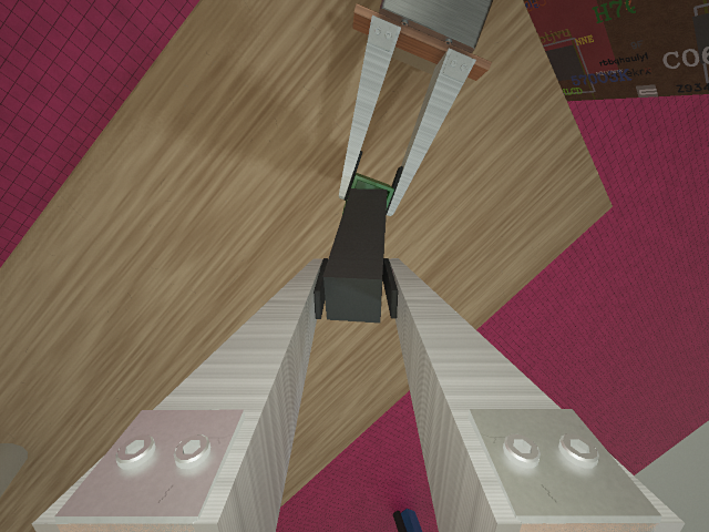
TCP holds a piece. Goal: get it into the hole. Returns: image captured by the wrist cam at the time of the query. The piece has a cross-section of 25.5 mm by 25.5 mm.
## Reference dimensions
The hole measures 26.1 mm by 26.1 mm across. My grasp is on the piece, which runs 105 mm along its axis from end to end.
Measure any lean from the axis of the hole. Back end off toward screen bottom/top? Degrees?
Toward screen bottom, 14°

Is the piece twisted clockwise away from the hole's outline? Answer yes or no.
No

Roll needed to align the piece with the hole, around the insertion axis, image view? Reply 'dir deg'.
cw 20

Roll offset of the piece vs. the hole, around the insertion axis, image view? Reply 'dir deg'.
ccw 20

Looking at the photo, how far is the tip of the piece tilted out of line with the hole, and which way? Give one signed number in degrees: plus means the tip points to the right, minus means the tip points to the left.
6°

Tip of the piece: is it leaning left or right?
Right.
